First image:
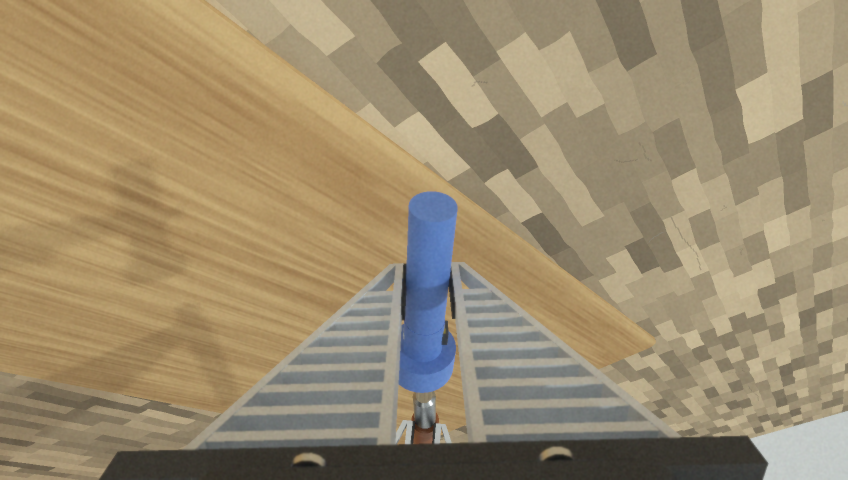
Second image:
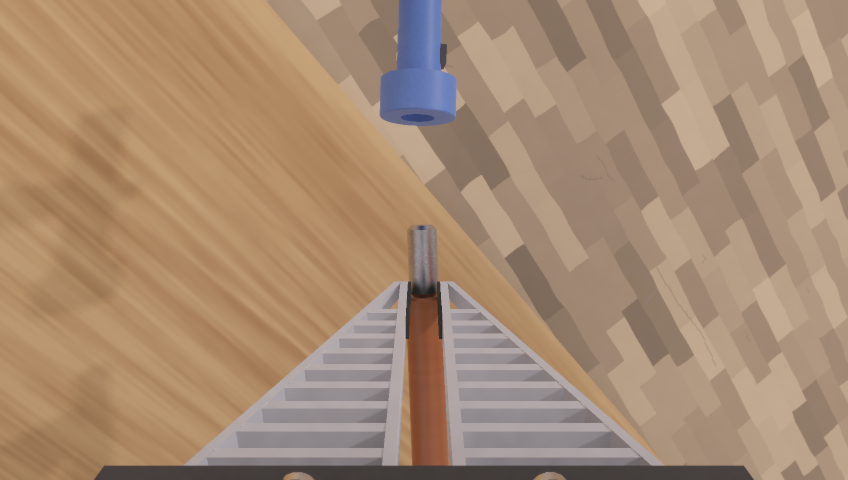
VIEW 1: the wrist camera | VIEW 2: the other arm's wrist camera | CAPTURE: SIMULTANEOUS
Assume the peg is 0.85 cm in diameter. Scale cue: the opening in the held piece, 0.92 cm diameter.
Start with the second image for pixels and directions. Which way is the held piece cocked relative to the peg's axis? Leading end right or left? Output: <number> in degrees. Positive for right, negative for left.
-3

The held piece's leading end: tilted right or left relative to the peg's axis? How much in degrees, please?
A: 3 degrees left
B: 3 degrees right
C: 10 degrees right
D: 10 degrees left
A

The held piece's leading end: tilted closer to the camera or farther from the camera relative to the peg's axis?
Closer

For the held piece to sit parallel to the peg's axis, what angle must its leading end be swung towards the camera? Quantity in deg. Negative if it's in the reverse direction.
-5

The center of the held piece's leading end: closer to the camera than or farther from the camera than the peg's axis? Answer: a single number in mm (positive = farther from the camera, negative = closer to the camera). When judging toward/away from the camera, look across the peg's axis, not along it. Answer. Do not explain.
-4
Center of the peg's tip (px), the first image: (424, 395)
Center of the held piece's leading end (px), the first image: (421, 364)
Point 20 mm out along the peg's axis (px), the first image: (423, 367)
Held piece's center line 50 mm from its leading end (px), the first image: (429, 251)
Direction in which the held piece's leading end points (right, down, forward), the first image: [-0.05, 0.74, 0.67]
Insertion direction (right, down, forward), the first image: [0.02, 0.69, 0.73]
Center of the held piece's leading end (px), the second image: (417, 118)
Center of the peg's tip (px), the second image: (421, 224)
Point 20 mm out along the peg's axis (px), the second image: (418, 153)
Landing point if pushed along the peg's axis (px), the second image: (421, 225)
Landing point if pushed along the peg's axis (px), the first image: (423, 406)
